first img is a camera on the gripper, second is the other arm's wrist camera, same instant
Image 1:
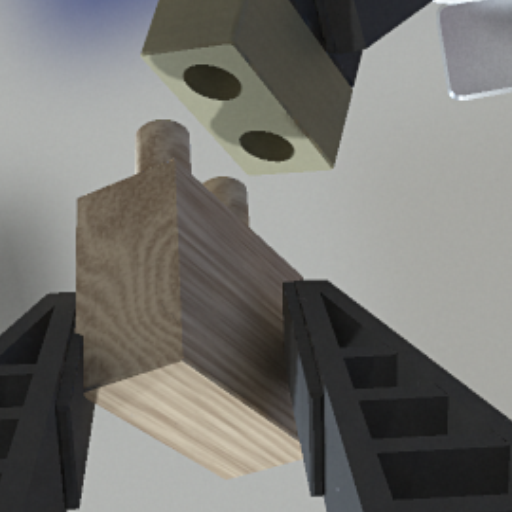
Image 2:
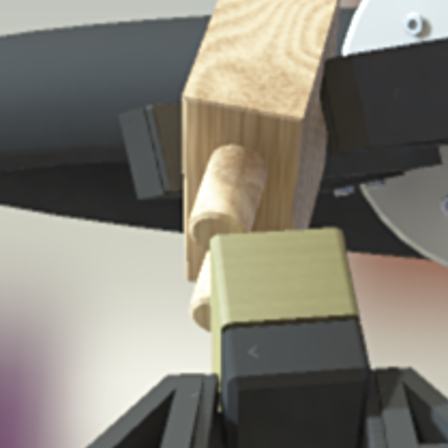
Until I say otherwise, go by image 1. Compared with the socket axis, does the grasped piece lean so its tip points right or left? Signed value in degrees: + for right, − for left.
-16
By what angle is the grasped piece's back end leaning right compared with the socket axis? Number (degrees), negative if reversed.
16
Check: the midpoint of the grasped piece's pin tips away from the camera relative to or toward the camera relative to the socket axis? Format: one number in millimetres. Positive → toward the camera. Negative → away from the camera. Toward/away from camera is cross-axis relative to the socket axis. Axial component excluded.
-4.7
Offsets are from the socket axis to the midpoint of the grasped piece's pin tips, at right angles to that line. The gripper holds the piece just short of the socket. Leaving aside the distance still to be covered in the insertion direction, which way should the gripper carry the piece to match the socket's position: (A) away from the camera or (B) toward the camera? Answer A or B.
B
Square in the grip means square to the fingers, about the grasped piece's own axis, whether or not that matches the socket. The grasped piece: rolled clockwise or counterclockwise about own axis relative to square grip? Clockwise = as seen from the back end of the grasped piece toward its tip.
Counterclockwise
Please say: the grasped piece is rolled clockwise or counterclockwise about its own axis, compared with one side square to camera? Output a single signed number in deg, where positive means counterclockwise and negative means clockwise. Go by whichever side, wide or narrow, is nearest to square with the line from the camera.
30
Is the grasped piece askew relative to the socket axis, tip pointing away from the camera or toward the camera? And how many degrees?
Away, 10 deg
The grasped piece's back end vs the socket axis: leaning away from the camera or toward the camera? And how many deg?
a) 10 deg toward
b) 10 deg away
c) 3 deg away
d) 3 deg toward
a
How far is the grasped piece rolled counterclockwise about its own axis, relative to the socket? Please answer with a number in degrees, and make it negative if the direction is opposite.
1
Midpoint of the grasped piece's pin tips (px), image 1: [193, 162]
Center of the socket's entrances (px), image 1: [240, 115]
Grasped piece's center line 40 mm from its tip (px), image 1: [204, 400]
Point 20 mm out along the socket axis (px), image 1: [207, 231]
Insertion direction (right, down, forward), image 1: [0.25, -0.89, 0.38]
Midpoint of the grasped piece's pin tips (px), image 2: [216, 279]
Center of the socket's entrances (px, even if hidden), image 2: [273, 319]
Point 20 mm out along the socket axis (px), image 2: [256, 214]
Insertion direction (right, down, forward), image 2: [0.15, 0.76, -0.63]
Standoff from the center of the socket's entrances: 7.4 mm
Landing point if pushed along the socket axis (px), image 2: [221, 320]
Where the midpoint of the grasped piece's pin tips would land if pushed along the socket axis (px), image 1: [205, 121]
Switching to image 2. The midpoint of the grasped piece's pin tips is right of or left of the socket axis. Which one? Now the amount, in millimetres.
Left, 6.7 mm
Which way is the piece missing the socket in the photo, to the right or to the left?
It's missing it to the left.
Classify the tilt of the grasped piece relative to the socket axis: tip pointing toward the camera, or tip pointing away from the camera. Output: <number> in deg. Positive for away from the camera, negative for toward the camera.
0
